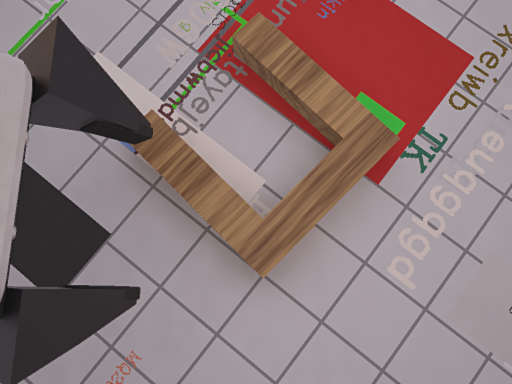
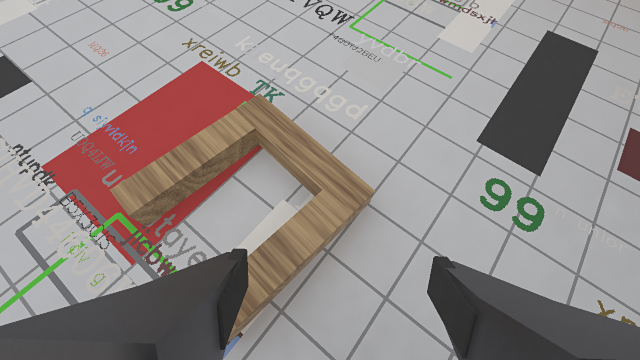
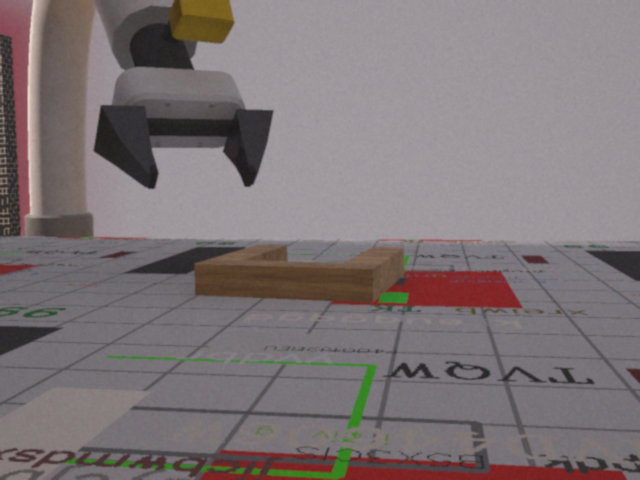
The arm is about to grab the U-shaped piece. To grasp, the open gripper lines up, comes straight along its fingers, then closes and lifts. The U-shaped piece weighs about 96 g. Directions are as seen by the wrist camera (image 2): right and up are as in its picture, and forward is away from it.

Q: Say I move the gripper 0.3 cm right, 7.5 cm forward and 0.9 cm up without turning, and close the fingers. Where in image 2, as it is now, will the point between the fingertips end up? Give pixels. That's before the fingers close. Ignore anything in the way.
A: (335, 218)

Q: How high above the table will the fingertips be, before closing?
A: 1.2 cm

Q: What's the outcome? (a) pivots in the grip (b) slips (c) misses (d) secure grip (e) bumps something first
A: e
